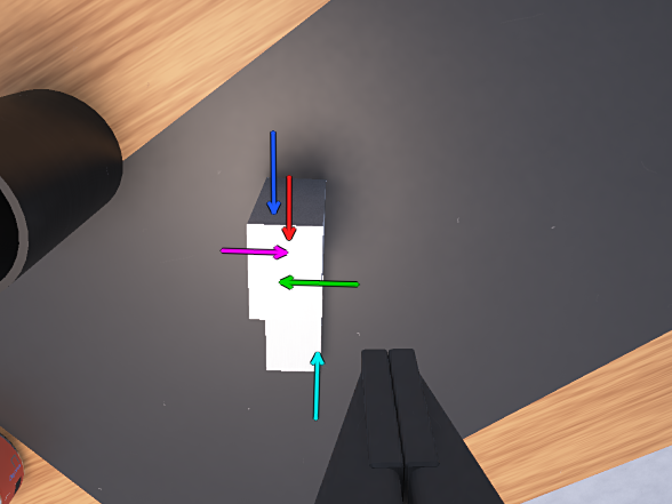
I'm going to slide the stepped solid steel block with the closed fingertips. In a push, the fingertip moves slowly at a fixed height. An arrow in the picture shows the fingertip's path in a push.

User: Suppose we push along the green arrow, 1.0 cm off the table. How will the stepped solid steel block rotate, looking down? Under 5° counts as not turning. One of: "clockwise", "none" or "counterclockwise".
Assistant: clockwise
